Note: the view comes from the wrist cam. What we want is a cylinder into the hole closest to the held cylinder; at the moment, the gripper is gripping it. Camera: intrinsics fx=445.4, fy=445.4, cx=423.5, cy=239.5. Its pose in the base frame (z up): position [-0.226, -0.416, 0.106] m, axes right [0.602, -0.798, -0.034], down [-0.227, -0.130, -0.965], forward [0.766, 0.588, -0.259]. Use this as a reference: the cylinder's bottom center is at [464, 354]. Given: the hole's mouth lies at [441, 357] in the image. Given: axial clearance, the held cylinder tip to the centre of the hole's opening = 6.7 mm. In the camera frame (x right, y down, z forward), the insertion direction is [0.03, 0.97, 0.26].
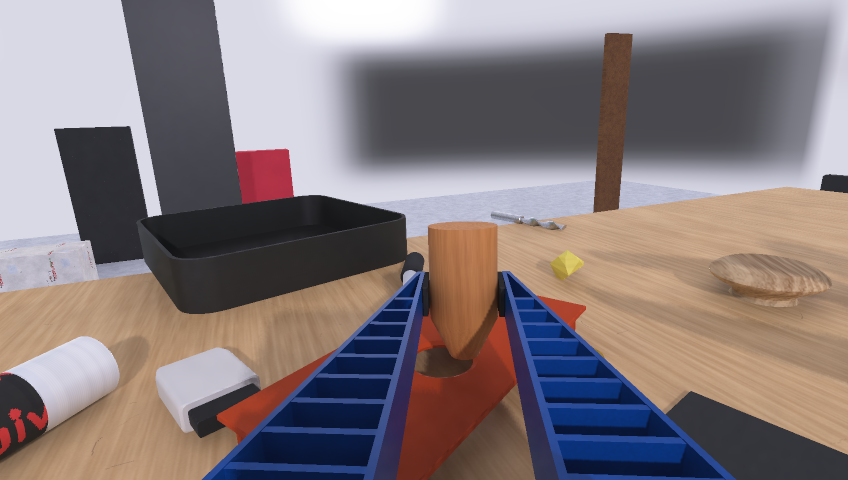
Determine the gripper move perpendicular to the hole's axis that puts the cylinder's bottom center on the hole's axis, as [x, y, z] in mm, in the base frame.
[2.7, 12.3, 0.0]
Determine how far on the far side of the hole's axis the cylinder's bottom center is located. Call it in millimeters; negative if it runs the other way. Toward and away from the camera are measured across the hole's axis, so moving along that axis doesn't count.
-9
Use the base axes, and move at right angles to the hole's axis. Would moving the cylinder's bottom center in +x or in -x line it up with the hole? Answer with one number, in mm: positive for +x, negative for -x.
3
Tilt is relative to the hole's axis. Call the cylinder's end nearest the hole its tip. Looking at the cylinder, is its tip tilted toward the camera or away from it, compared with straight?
toward
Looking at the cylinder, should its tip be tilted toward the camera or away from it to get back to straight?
away
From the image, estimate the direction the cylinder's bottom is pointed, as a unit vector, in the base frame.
[-0.09, -0.06, -0.99]
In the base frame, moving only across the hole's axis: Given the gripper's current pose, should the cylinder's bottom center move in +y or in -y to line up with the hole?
+y
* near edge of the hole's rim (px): [441, 375]
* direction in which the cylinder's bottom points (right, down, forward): [0.03, 0.99, 0.16]
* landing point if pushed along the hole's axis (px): [464, 370]
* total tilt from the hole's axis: 6°
